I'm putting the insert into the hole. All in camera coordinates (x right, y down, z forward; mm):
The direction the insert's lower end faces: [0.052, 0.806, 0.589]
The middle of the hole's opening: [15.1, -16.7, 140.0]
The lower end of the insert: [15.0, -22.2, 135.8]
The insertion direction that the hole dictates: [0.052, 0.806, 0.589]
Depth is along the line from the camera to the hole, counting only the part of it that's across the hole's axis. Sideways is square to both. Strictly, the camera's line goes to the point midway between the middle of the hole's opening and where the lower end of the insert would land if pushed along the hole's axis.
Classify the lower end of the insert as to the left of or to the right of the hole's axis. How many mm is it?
Right, 0.3 mm
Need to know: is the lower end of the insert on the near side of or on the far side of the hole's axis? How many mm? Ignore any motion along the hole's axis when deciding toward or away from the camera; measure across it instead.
Near side, 0.1 mm
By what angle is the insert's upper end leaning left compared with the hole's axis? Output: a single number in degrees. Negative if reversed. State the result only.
0
